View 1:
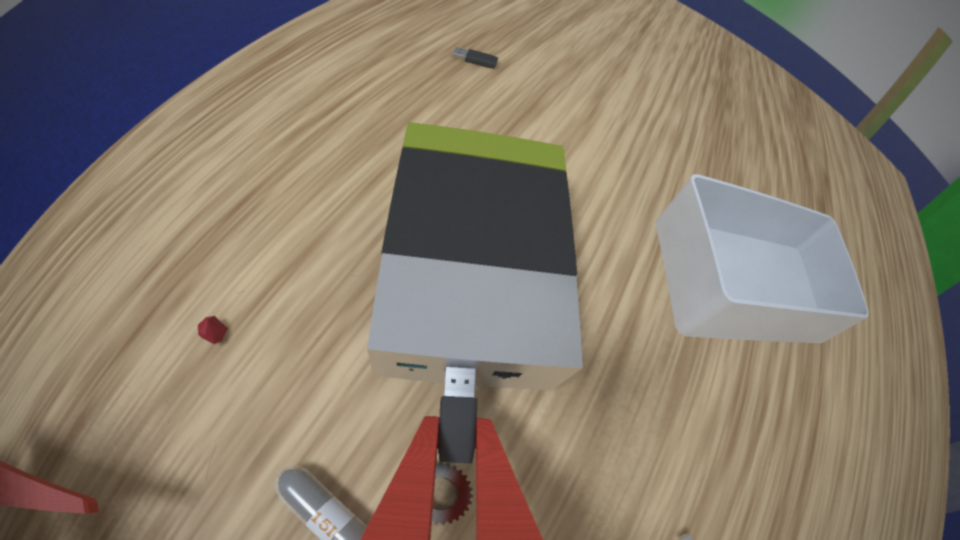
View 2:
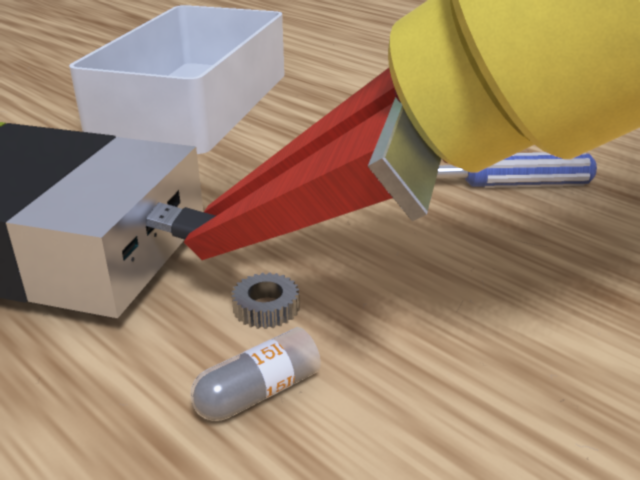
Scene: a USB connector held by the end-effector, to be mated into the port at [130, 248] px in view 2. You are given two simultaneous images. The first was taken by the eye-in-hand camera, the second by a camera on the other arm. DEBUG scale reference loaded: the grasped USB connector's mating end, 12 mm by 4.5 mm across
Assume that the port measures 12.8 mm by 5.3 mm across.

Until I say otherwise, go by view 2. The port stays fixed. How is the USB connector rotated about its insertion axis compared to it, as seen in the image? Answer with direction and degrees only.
counterclockwise 7 degrees
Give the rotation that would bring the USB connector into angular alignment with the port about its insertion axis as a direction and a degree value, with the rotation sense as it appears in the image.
clockwise 7 deg
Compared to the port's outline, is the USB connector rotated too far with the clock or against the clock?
against
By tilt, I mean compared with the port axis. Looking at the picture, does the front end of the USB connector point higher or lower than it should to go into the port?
higher
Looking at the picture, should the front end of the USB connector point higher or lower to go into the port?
lower
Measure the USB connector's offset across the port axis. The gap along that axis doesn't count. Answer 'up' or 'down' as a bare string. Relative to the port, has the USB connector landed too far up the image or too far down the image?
up
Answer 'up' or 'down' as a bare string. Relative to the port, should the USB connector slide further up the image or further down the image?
down
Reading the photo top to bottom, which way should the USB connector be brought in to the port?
Toward the bottom
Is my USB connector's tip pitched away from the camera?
No.
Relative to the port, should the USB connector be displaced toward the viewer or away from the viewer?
Toward the viewer
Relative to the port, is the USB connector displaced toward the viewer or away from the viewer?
Away from the viewer
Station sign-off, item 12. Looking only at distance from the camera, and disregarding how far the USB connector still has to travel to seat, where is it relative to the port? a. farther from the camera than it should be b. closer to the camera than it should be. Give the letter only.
a
